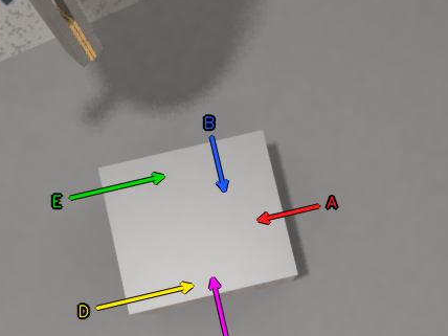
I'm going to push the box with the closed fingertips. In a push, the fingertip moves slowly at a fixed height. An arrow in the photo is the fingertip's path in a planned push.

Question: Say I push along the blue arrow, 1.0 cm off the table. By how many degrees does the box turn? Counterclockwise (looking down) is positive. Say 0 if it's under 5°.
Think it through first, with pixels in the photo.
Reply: The push goes from (211, 137) to (224, 190).
In the photo, it goes mostly down.
The center of mass is at (202, 229). Projected to the push's height, it's at (205, 234).
The push's line passes right of the center of mass.
Pushing down, right of the center of mass, turns it clockwise.
Answer: -10
